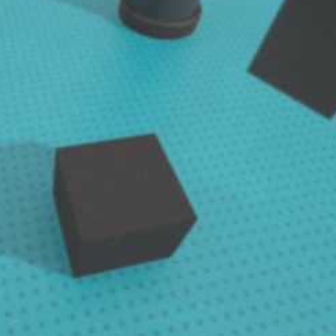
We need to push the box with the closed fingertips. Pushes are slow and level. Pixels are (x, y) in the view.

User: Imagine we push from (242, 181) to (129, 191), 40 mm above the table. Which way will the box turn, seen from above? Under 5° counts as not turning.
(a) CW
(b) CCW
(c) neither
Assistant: c
